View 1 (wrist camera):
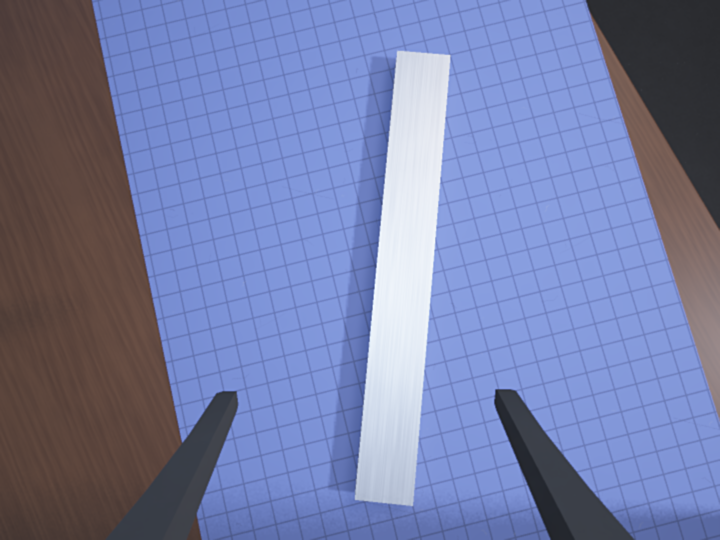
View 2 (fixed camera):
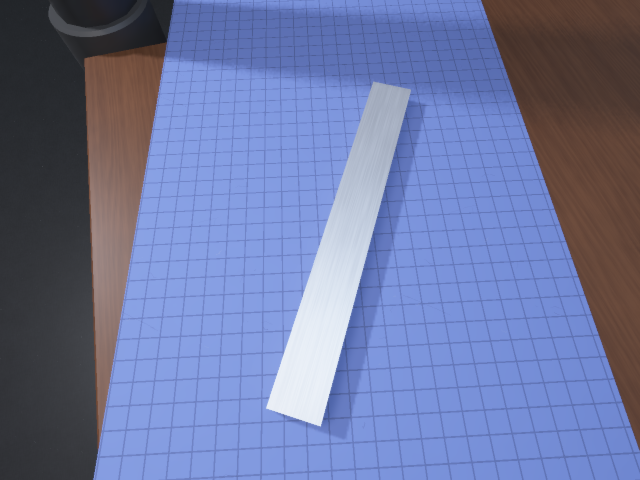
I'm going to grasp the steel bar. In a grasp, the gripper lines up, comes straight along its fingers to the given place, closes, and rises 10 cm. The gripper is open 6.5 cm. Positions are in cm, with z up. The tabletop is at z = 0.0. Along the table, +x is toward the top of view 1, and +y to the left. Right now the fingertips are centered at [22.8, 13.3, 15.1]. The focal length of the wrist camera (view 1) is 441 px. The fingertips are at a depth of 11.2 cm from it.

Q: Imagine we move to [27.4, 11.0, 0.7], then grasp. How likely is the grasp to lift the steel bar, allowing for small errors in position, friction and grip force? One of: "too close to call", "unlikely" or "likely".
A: likely

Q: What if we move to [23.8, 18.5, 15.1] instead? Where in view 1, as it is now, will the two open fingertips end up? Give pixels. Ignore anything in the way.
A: [37, 356] and [289, 354]

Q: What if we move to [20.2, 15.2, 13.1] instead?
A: [189, 474] and [410, 473]

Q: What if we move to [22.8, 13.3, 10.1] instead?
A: [276, 371] and [454, 369]

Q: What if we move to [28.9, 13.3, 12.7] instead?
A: [263, 188] and [467, 185]
